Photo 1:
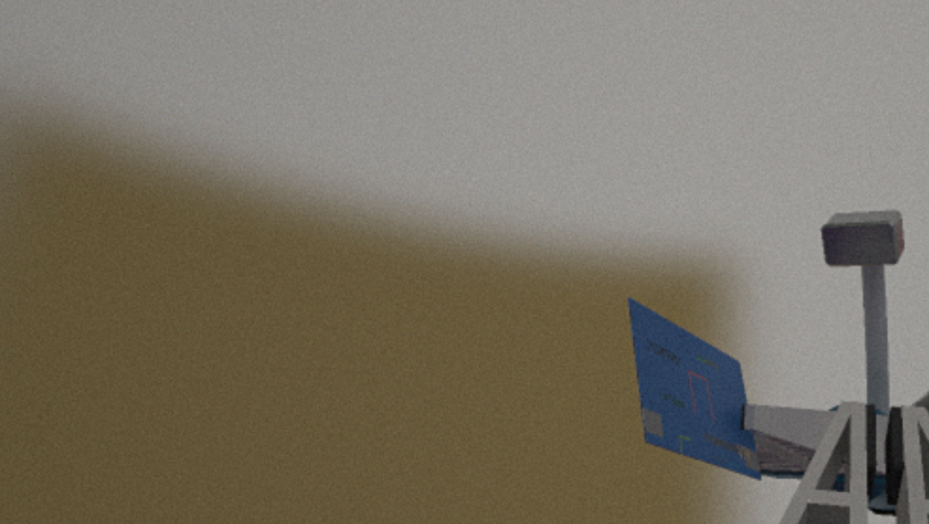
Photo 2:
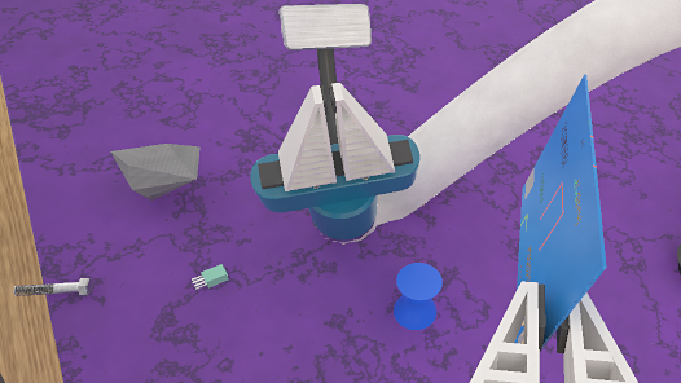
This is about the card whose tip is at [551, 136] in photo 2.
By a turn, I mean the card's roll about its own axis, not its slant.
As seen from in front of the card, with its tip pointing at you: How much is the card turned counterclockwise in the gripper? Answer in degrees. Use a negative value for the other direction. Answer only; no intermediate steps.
18
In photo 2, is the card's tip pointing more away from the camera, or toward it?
Away
